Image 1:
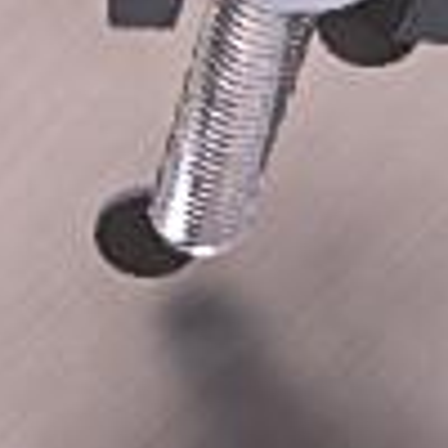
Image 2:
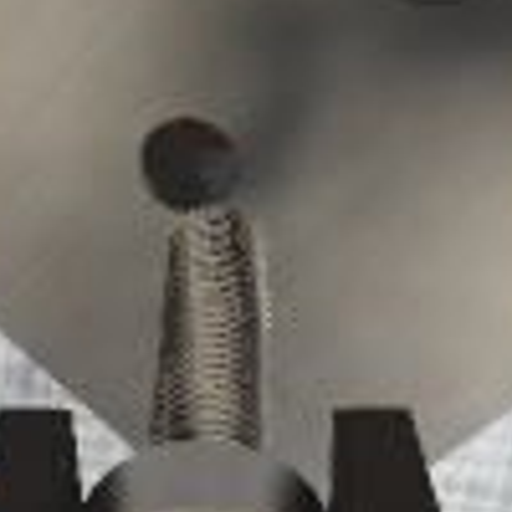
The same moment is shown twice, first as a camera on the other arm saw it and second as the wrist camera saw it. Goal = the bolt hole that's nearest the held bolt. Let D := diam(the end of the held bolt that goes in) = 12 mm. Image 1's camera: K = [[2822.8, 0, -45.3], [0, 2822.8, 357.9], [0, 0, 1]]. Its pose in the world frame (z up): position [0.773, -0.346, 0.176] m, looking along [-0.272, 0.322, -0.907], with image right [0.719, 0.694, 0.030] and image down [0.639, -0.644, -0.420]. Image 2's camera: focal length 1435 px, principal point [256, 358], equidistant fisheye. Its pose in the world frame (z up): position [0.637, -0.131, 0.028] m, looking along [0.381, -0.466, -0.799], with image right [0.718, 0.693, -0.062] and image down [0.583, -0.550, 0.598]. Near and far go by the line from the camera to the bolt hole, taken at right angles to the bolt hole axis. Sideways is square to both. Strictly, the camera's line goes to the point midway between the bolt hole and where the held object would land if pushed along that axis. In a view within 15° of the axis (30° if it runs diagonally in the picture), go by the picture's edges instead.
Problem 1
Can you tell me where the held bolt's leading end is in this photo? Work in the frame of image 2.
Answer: [218, 245]
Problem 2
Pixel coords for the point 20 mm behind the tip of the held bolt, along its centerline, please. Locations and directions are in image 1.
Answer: [228, 120]
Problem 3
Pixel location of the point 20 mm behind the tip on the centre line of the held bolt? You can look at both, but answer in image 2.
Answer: [213, 331]
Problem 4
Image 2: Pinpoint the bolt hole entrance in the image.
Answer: [189, 167]
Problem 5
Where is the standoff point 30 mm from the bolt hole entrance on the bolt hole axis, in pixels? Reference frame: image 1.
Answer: [149, 90]
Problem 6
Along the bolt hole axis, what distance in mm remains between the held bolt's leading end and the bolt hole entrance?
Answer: 11 mm
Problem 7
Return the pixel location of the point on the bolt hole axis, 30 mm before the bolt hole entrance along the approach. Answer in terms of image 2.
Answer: [138, 279]
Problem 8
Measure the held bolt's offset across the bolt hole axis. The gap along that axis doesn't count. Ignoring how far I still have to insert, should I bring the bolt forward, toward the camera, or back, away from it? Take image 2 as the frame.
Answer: I should bring it forward.
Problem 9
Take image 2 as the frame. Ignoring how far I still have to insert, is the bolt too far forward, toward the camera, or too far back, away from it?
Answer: It's too far back.
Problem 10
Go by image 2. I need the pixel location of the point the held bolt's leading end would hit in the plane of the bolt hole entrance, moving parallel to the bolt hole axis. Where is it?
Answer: [233, 205]
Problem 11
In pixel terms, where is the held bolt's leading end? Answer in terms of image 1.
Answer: [198, 214]
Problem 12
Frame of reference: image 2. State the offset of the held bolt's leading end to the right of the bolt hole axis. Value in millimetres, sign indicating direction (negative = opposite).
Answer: 7
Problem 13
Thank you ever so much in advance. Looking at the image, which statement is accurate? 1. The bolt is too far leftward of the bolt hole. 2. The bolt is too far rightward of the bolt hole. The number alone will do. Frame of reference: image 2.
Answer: 2
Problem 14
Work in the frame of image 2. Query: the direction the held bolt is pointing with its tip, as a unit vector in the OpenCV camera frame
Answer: [0.00, -0.54, 0.84]
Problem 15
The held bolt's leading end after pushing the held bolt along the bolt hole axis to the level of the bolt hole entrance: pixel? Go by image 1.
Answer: [196, 264]
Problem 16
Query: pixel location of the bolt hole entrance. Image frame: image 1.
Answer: [148, 231]
